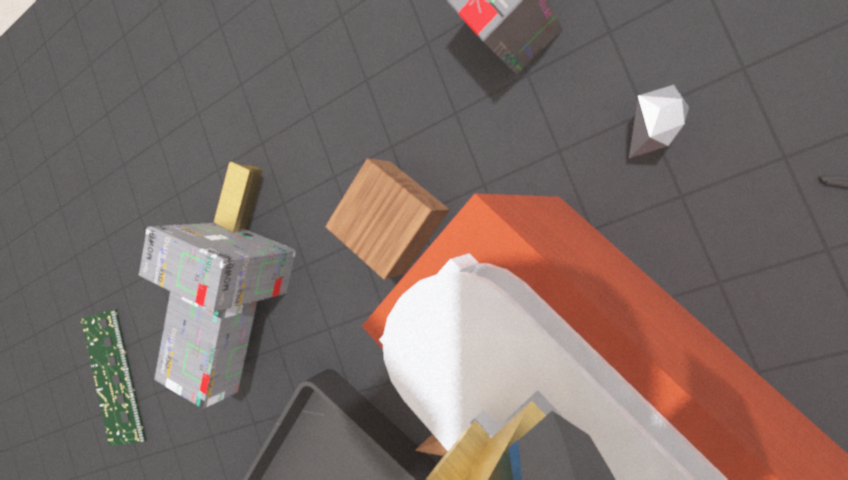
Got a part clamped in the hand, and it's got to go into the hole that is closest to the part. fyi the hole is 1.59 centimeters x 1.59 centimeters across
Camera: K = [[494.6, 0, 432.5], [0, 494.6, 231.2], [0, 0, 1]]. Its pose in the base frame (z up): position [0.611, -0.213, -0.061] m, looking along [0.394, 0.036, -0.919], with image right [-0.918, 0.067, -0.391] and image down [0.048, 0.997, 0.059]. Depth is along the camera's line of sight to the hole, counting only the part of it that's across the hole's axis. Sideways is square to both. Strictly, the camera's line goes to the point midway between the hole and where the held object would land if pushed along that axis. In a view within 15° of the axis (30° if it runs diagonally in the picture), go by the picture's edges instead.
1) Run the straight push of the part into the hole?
Yes. It's lined up and straight, so guide it straight in.
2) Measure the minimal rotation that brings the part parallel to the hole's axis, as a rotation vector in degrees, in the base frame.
[1, 0, 0]
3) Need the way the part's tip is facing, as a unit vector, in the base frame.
[-0.01, -0.01, -1.00]
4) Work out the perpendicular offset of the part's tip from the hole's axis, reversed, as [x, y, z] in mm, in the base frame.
[0.0, 0.1, 0.0]
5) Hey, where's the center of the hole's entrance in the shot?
[524, 430]
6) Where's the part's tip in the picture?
[518, 440]
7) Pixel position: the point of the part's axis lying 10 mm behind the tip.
[504, 467]
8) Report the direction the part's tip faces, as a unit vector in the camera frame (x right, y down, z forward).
[0.40, -0.07, 0.92]
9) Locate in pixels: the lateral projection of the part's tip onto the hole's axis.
[518, 440]
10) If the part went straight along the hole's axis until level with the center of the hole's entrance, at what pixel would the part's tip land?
[523, 429]
